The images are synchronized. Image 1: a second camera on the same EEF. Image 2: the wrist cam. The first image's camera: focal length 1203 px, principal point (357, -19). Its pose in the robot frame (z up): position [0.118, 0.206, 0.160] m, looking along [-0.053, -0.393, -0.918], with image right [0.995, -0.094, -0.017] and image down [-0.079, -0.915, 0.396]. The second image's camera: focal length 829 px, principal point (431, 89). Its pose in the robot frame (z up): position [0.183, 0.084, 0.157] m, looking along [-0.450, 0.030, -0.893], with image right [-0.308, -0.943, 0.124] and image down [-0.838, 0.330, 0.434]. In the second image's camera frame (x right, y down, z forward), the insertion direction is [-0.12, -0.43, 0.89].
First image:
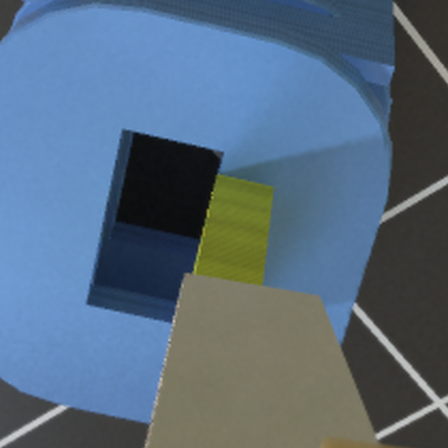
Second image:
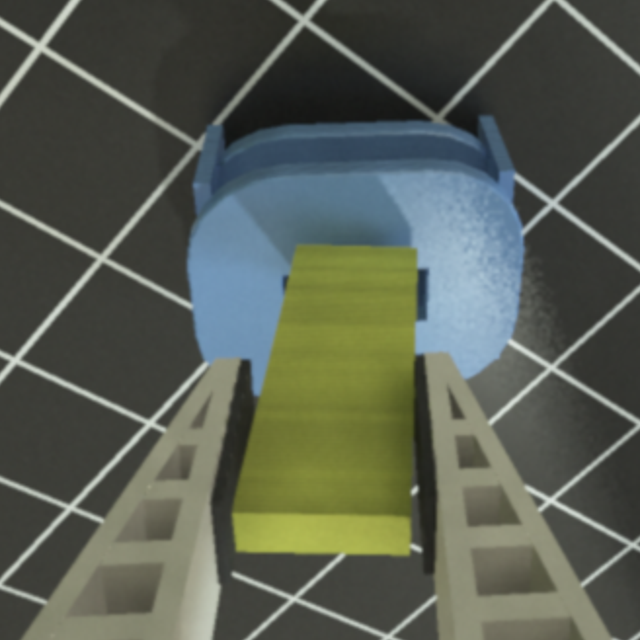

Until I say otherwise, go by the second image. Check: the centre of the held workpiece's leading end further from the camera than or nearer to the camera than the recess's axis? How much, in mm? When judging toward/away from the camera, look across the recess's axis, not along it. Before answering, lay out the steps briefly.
The second image: leading end at (357, 261), recess at (356, 299)
The first image: leading end at (226, 256), recess at (153, 230)
Let g be the gap along the axis, d the offset away from the second image's camera, and s the offset to the right in the second image
s ≈ 0.8 mm
In the second image it looks -6.8 mm out along the axis: 0.64 g + 0.77 d = -6.8
In the first image it looks 10.1 mm across the axis (right is positive): -1.0 d + 0.1 s = 10.1
Solving: g = 1.4 mm, d = -10.0 mm
So: Nearer, 10.0 mm

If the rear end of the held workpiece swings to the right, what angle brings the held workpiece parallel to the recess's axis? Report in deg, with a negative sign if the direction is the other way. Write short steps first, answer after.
Leading end at (357, 261)
50 mm back along its center line: (327, 491)
If it were straight, that would be at (374, 490)
The difference has a component of 46.4 px to the left
At about 7.46 px/mm, that's 46.4 / 7.46 = 6.2 mm
Its rear end leans asin(6.2 / 50) = 7° that way, so its leading end points to the right
So: 7

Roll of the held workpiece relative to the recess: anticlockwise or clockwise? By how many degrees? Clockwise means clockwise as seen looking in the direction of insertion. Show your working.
Across its leading end, its midline runs from (297, 260) to (417, 263)
Matched to the recess, that would run from (297, 260) to (417, 263)
So it's rolled about 0°
So: 0°
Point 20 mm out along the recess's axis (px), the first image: (123, 331)
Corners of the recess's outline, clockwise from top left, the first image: (122, 128), (224, 152), (181, 325), (85, 304)
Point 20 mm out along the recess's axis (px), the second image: (360, 374)
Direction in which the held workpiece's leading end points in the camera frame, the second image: [0.00, -0.43, 0.90]
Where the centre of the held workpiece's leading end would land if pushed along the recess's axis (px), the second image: (357, 256)
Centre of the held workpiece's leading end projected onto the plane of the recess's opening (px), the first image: (227, 249)
